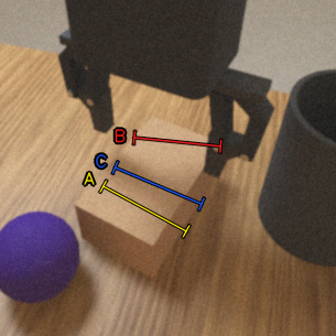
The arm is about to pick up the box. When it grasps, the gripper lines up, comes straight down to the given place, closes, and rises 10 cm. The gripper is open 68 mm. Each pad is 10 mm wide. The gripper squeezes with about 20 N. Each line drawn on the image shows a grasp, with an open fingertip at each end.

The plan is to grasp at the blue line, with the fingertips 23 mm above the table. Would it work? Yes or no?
Yes
